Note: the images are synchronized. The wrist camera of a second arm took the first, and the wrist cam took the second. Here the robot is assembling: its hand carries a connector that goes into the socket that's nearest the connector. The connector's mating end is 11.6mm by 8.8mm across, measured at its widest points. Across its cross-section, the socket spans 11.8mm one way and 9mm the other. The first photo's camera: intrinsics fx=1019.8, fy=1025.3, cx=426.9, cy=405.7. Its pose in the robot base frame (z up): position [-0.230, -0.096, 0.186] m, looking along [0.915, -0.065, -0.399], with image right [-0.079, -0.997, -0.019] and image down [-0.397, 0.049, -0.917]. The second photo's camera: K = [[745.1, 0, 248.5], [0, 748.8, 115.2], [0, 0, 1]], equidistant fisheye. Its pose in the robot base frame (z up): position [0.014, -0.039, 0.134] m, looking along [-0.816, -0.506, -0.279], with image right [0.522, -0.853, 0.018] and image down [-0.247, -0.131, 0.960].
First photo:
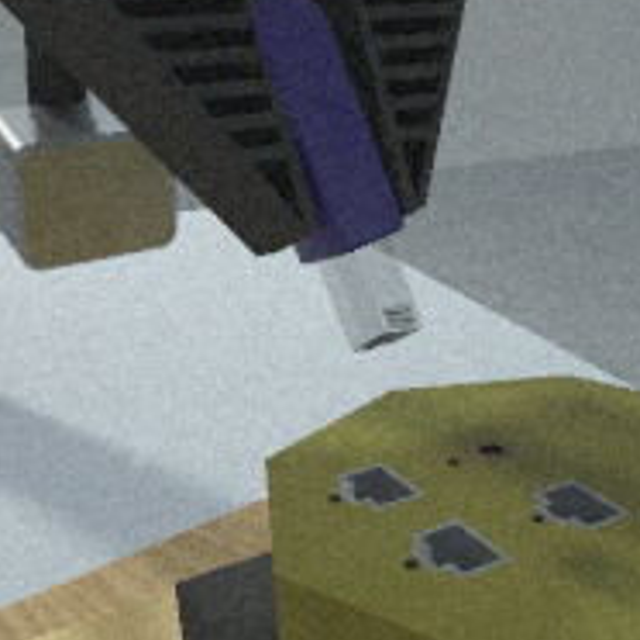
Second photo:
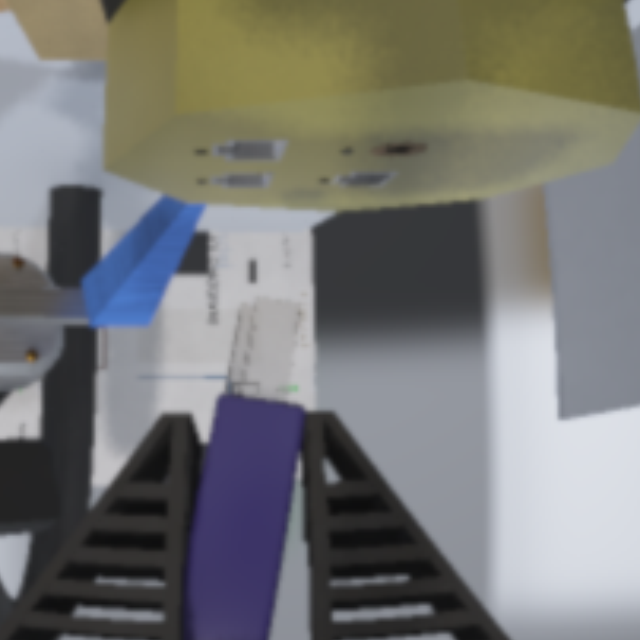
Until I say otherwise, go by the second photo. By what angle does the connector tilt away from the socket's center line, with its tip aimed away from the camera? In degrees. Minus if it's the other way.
+19.4

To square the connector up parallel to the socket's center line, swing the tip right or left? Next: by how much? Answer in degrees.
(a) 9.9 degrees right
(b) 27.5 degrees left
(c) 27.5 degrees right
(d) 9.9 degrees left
d

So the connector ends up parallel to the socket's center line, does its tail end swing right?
Yes

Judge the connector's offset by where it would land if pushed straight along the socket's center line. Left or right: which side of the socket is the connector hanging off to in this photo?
right

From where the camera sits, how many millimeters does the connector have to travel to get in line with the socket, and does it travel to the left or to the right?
2.8 mm, to the left

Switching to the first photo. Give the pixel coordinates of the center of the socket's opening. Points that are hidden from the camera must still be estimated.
[379, 485]

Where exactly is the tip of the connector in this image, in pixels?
[388, 338]

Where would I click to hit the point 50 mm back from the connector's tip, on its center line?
[263, 19]

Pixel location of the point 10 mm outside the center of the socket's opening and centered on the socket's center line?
[377, 430]

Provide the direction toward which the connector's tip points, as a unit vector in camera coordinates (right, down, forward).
[0.35, 0.91, 0.23]

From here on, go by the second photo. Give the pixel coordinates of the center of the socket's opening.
[255, 150]

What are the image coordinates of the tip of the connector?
[277, 313]

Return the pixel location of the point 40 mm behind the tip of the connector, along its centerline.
[231, 582]

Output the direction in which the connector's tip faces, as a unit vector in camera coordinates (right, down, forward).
[0.16, -0.80, 0.57]

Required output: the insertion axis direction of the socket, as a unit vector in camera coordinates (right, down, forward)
[-0.02, -0.96, 0.28]

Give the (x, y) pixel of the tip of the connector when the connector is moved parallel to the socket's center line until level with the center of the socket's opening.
[273, 150]

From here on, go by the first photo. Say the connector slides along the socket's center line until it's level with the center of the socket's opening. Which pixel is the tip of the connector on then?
[393, 480]

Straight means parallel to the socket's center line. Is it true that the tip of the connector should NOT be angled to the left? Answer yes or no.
no

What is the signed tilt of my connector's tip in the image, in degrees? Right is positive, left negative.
19.1°

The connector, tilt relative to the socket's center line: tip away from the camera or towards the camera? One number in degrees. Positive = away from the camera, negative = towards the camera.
-10.6

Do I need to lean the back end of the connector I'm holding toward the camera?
Yes.
